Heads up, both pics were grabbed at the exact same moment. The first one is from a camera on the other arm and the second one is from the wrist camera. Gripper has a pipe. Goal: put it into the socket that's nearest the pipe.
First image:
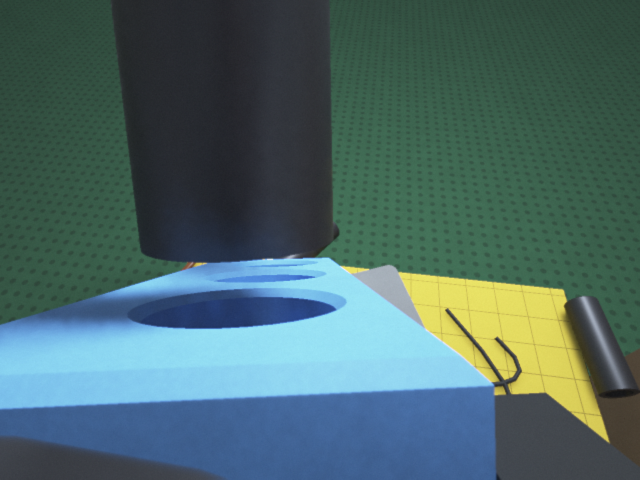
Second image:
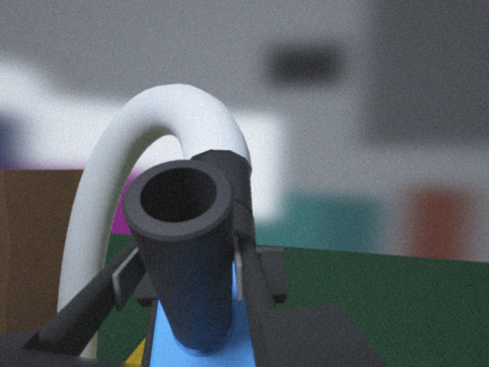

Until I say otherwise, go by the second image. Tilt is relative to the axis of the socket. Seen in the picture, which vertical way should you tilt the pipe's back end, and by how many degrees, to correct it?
Down, 10.5°
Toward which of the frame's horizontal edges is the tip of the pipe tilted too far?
Toward the bottom edge
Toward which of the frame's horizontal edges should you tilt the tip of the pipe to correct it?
Toward the top edge
